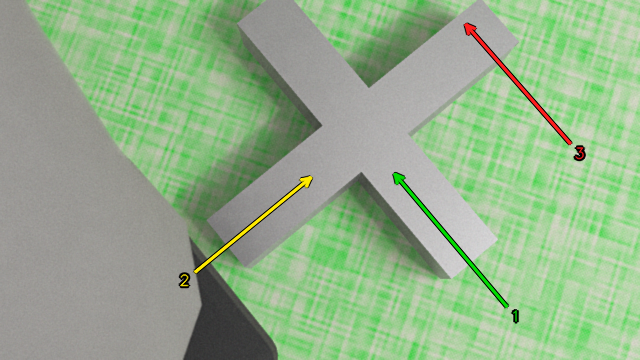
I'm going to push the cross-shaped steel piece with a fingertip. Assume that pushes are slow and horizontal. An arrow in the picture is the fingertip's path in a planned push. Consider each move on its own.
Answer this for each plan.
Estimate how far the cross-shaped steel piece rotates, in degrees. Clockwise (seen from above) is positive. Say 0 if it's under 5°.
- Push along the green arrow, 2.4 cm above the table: 0
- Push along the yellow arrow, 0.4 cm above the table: 0
